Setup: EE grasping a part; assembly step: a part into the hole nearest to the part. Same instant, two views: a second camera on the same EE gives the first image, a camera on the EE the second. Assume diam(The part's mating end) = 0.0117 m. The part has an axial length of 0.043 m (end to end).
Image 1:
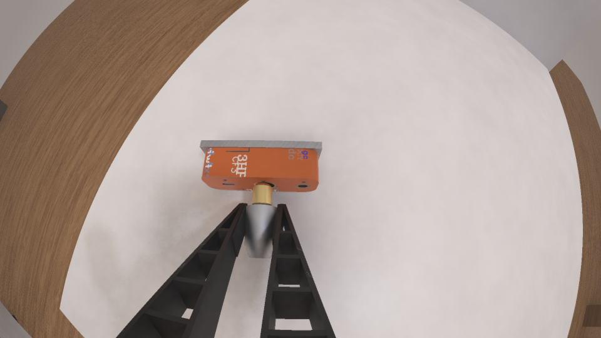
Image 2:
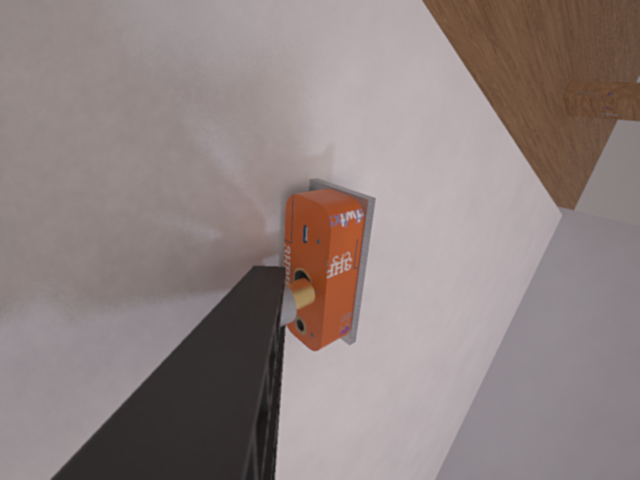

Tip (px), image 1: (262, 184)
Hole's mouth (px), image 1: (265, 185)
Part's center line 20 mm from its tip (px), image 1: (261, 217)
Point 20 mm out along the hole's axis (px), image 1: (263, 216)
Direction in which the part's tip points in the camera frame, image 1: [0.01, -0.95, 0.33]
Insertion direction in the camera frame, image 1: [0.01, -0.95, 0.33]
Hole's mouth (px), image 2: (302, 282)
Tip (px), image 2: (309, 290)
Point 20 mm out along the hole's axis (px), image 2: (265, 297)
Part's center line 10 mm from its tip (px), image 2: (290, 297)
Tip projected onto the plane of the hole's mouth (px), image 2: (312, 288)
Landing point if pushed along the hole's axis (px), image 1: (263, 181)
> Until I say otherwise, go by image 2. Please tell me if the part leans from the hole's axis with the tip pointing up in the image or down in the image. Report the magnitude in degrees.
0.0°
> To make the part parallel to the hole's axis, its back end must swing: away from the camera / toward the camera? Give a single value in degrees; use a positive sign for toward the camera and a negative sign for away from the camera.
0.0
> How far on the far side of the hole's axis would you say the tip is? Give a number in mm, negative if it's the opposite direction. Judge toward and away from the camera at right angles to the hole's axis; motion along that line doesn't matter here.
-5.9
